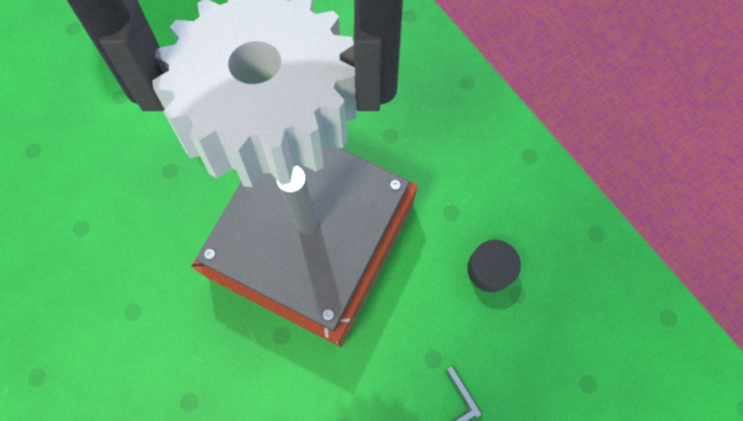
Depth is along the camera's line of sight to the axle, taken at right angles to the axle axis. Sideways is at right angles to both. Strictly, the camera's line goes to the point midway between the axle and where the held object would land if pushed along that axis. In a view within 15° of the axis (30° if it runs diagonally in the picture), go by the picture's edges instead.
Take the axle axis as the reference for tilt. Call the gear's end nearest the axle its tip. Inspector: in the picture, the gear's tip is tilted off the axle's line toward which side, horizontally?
Left
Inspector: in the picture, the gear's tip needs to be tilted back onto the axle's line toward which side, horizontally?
Right
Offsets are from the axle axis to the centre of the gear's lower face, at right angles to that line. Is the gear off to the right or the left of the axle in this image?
The right
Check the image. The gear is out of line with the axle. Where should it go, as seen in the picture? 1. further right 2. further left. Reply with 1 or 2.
2
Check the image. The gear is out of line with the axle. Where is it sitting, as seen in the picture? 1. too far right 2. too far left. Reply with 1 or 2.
1
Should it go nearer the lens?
Yes
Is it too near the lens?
No
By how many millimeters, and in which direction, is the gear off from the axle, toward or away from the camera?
0.7 mm away from the camera
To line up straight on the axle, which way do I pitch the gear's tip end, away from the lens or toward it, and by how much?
Away from the lens, 8°
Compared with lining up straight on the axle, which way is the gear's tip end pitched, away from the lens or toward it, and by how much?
Toward the lens, 8°
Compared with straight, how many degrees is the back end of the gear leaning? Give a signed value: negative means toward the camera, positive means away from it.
+8°
